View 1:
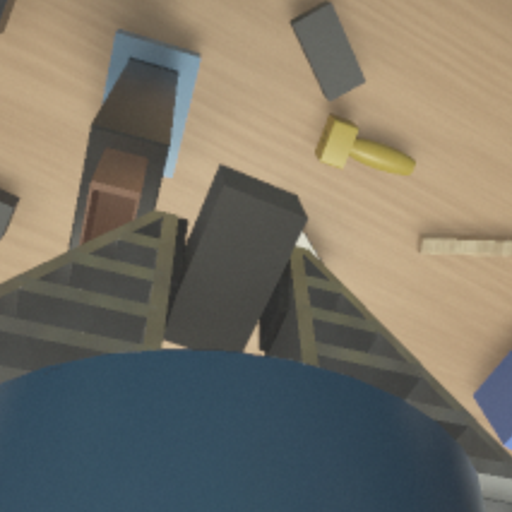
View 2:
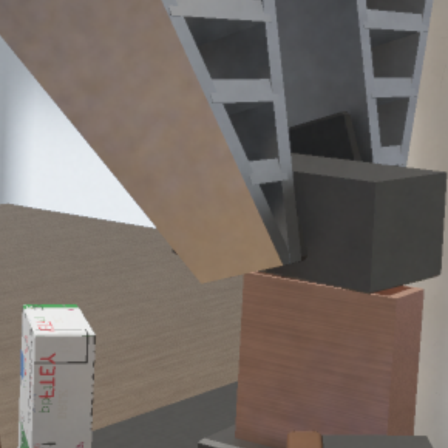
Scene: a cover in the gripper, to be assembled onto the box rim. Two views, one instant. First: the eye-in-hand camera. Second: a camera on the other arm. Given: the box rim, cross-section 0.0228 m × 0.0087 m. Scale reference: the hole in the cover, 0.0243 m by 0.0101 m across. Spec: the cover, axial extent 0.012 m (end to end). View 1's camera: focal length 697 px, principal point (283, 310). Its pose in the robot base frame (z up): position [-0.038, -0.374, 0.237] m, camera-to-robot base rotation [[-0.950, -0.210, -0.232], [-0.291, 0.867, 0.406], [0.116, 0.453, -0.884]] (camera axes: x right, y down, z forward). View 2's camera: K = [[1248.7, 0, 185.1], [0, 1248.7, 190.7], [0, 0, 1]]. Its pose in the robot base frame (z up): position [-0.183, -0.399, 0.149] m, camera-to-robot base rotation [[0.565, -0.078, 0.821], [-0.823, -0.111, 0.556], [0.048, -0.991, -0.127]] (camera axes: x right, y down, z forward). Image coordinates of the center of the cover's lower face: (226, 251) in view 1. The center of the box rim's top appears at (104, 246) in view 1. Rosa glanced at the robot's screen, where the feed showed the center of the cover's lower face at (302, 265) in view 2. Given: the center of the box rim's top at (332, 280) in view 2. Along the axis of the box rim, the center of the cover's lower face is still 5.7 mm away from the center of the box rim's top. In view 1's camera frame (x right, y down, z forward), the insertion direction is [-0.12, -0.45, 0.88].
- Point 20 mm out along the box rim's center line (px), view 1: (89, 293)
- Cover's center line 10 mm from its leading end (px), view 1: (230, 275)
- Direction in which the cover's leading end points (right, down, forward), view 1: [-0.13, -0.46, 0.88]
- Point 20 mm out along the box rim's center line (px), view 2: (342, 132)
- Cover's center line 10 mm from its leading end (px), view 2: (306, 181)
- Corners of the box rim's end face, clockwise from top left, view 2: (243, 272), (275, 264), (424, 288), (396, 298)
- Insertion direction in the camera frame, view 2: [-0.05, 0.99, 0.13]
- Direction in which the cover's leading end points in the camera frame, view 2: [-0.03, 0.99, 0.14]
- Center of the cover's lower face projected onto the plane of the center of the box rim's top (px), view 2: (300, 312)
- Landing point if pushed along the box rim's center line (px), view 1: (225, 239)
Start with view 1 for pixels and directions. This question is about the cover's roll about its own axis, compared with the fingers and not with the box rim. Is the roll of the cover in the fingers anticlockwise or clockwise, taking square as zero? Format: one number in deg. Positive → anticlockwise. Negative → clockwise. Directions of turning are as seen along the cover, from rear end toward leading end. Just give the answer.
-7
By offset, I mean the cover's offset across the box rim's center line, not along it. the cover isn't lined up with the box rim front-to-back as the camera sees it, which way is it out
forward, toward the camera
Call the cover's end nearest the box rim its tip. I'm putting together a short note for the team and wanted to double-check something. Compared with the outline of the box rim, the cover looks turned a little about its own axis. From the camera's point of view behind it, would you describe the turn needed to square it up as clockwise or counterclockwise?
Counterclockwise
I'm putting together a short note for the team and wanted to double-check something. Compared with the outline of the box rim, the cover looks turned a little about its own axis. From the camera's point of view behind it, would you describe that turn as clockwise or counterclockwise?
Clockwise
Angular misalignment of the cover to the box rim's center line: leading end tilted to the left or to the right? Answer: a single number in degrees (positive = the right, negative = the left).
-1
